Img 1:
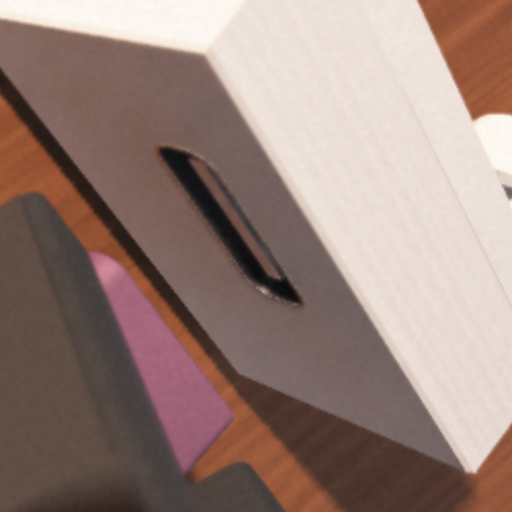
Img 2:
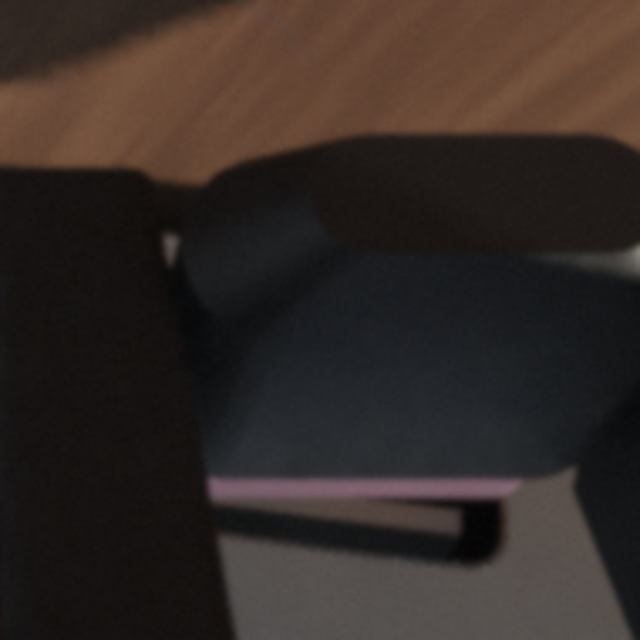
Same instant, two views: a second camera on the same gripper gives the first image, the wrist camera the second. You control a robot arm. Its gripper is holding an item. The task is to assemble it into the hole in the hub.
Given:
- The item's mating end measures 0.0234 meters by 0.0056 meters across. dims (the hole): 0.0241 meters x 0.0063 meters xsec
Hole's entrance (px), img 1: [232, 228]
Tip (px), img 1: [162, 337]
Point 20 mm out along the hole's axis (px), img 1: [103, 397]
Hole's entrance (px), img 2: [323, 501]
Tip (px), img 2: [336, 455]
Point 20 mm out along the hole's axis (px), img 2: [351, 396]
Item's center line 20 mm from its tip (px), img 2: [405, 333]
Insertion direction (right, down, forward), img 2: [0.10, 0.45, 0.89]
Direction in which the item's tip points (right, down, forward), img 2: [0.00, 0.44, 0.90]
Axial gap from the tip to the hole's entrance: 12 mm
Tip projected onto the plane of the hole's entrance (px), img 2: [319, 515]
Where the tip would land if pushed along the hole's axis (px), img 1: [241, 232]
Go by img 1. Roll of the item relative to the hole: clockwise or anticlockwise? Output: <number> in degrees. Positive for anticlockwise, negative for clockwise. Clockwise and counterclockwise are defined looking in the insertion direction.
+9
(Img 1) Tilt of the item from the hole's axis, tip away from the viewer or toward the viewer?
Away
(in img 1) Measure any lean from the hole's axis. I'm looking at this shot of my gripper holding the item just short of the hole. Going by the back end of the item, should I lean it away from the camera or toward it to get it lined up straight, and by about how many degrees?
Away from the camera, 4°
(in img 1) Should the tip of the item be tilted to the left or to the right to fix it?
The tip should be tilted to the left.
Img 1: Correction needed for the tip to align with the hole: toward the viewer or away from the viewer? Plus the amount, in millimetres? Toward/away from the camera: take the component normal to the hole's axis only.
1 mm away
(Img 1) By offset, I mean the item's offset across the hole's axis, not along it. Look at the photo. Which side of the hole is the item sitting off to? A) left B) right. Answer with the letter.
B
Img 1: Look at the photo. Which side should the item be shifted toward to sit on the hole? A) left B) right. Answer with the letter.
A
